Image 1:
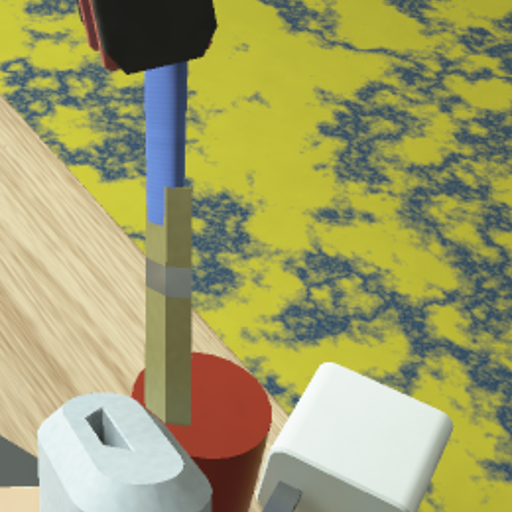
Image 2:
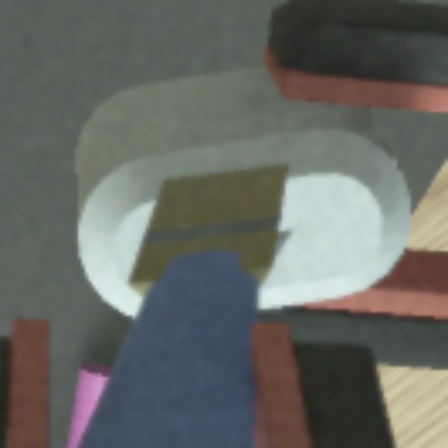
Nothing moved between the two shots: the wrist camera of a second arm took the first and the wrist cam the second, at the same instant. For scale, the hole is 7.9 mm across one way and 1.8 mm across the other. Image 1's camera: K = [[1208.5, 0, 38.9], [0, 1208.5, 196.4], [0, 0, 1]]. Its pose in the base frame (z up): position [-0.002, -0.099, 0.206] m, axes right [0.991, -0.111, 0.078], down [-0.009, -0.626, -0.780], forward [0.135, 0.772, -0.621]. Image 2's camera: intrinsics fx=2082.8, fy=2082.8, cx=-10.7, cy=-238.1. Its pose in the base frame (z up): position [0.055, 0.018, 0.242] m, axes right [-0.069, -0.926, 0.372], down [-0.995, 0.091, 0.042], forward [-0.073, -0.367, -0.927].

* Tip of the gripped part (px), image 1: (164, 414)
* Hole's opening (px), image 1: (106, 429)
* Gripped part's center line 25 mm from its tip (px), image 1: (165, 95)
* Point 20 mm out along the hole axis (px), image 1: (102, 182)
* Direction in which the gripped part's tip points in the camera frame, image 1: [0.01, 0.99, 0.11]
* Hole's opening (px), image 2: (229, 254)
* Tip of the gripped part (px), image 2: (228, 183)
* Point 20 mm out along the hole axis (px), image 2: (261, 398)
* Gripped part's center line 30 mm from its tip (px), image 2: (180, 381)
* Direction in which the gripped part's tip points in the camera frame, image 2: [0.18, -0.10, 0.98]
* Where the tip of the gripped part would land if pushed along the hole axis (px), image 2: (227, 178)
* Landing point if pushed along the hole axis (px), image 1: (164, 425)
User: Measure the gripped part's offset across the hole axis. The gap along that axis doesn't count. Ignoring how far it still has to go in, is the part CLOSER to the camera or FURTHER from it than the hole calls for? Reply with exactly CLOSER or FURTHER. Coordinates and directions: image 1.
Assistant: FURTHER
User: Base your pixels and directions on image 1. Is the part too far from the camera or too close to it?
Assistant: Too far from the camera, by 0.8 mm.
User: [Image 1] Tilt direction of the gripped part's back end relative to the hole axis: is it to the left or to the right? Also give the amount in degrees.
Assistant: Right, 0.5°
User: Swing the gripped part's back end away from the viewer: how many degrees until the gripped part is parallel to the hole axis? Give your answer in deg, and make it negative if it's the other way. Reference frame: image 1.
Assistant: -8.8
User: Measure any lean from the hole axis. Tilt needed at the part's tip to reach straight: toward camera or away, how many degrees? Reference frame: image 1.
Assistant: Away, 8.8°
